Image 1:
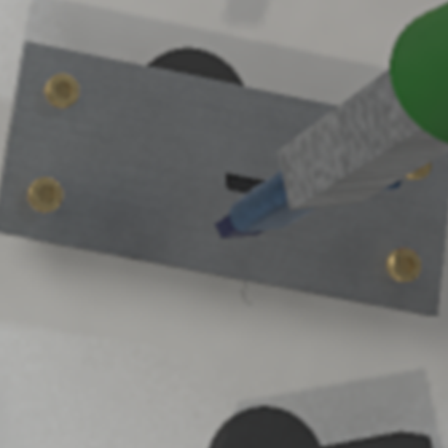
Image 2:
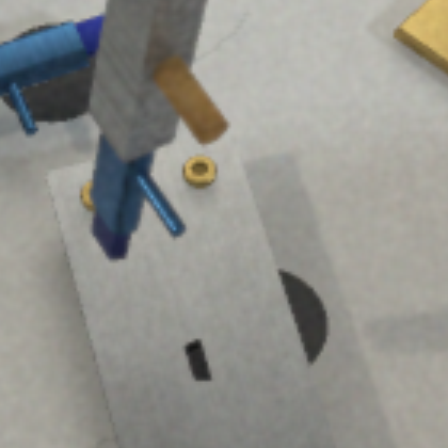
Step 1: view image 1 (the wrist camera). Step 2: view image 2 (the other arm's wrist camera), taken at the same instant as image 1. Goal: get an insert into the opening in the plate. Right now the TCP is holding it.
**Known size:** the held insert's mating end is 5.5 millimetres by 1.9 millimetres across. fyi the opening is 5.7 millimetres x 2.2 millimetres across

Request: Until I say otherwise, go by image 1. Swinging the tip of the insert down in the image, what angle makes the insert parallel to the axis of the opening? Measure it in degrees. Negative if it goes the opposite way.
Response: -8
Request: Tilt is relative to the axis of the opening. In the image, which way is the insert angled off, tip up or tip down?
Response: Tip down
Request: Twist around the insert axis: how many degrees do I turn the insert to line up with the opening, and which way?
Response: 17°, clockwise
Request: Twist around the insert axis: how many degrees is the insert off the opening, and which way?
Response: 17°, counterclockwise
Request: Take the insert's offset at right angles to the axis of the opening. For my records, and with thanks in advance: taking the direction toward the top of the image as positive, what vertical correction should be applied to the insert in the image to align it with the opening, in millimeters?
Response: +4.8 mm
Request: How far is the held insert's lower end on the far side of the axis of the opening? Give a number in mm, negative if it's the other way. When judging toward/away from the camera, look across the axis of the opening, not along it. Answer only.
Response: -9.7
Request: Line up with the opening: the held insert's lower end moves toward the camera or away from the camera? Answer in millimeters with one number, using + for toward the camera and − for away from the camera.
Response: -9.7
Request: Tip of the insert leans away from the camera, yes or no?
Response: No
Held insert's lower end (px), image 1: [238, 229]
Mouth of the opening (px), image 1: [245, 185]
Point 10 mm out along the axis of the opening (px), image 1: [273, 176]
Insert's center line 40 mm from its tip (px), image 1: [397, 125]
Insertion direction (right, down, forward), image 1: [-0.16, 0.20, 0.97]
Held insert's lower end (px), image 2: [107, 243]
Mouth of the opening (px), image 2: [197, 361]
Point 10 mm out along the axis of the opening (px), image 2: [197, 321]
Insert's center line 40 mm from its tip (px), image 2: [152, 18]
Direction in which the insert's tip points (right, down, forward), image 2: [-0.07, 0.53, 0.85]
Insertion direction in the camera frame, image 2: [0.08, 0.50, 0.86]
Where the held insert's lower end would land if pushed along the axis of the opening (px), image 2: [115, 327]
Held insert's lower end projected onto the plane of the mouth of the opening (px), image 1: [184, 240]
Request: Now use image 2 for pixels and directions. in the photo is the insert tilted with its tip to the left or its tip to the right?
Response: left
